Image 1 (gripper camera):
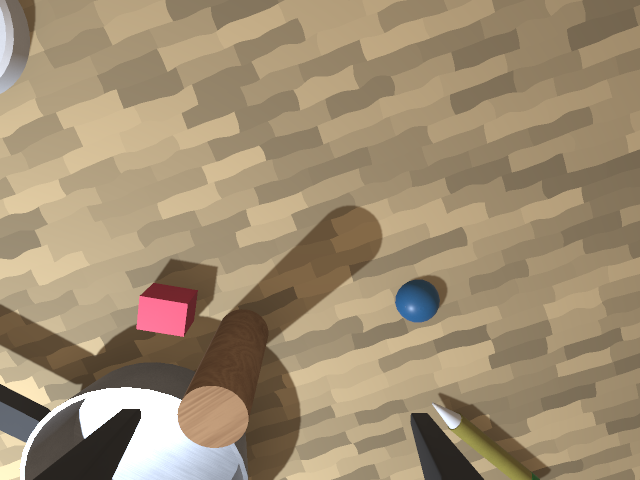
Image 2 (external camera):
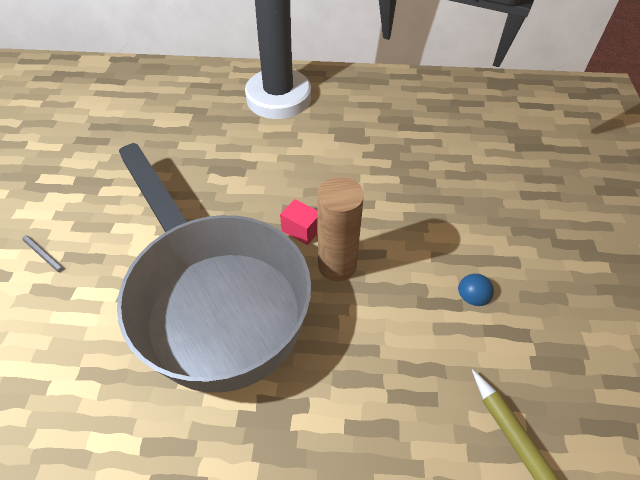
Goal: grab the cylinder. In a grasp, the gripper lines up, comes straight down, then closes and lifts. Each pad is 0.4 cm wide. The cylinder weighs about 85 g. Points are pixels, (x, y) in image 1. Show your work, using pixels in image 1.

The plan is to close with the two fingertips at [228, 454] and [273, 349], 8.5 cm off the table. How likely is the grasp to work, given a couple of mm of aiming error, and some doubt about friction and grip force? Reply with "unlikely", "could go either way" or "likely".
Way in: clear.
The fingers overlap it by 2.5 cm from their tips.
They meet a corner or a slope.
That's too steep for friction to hold.
Answer: unlikely
